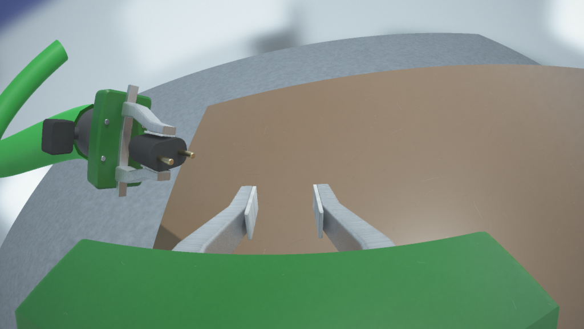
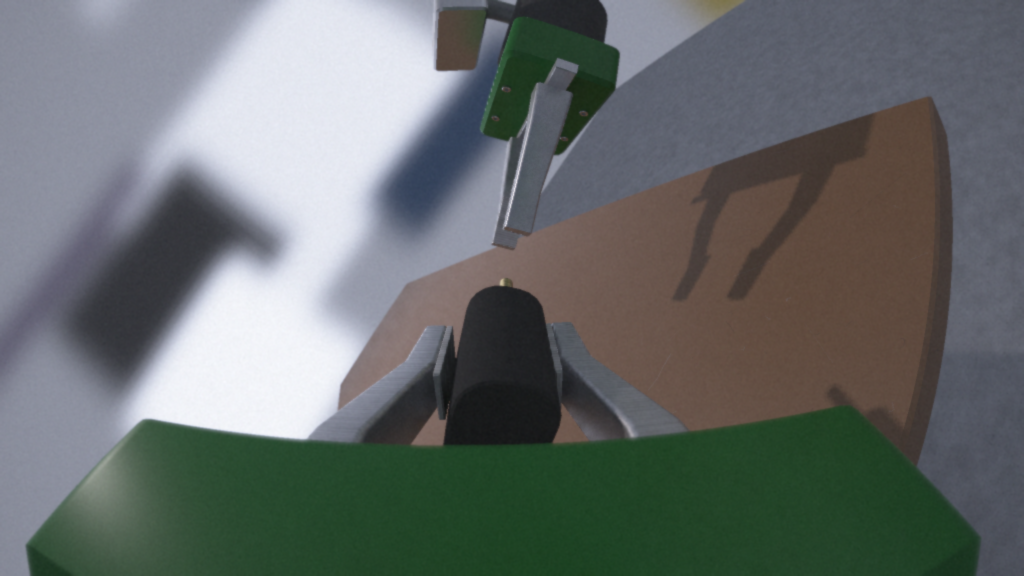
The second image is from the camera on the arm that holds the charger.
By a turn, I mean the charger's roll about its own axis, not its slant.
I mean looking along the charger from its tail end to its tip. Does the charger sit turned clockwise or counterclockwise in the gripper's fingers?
clockwise
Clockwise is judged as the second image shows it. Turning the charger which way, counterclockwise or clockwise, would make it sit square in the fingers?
counterclockwise
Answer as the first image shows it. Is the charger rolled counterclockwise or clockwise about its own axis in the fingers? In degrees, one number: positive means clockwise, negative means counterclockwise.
-15
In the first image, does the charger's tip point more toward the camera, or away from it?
toward
